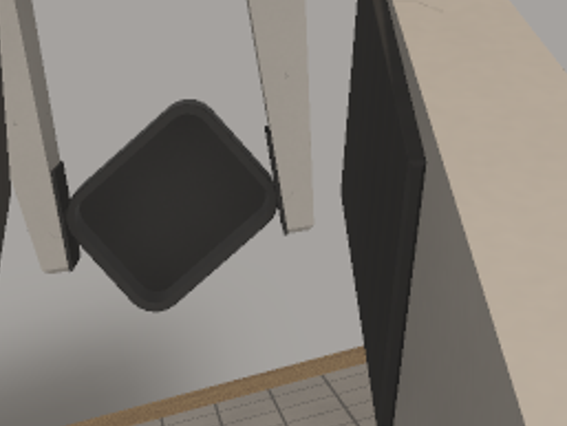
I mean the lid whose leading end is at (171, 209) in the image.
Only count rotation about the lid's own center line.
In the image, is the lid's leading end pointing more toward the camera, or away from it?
Toward
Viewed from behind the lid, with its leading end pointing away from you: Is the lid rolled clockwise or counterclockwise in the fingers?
Clockwise
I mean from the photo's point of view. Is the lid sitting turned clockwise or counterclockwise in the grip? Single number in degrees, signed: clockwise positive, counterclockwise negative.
-32
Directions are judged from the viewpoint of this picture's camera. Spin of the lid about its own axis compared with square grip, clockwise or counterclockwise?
Counterclockwise
